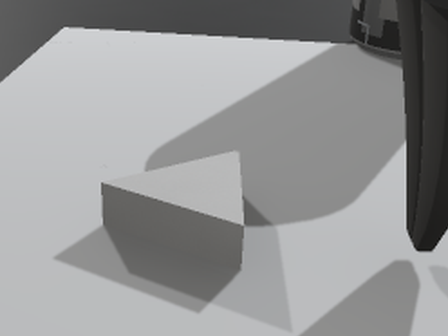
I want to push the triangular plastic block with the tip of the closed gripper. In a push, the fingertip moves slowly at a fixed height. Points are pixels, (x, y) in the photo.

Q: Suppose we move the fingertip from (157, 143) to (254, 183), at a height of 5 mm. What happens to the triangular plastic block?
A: It slides, and turns clockwise by about 30° (seen from above).
